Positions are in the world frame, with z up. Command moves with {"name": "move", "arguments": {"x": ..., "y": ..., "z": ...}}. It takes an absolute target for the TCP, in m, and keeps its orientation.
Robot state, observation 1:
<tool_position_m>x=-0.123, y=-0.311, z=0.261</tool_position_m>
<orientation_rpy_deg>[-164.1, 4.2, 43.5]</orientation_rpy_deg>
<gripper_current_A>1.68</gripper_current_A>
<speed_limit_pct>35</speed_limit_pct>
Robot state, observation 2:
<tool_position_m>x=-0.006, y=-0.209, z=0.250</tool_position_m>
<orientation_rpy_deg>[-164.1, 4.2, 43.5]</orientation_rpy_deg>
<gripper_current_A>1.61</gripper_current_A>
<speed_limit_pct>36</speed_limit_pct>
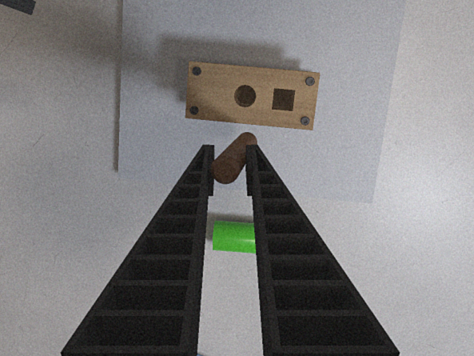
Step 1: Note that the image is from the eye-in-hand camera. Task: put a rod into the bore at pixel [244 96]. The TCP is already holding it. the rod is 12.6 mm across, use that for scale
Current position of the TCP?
x=-0.006, y=-0.209, z=0.250

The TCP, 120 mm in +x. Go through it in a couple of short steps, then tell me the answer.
Now at x=-0.006, y=-0.209, z=0.250
Move by x=0.120, y=0.000, z=0.000
x: -0.006 + 0.120 = 0.114
y: -0.209 + 0.000 = -0.209
z: 0.250 + 0.000 = 0.250
Final answer: {"name": "move", "arguments": {"x": 0.114, "y": -0.209, "z": 0.250}}
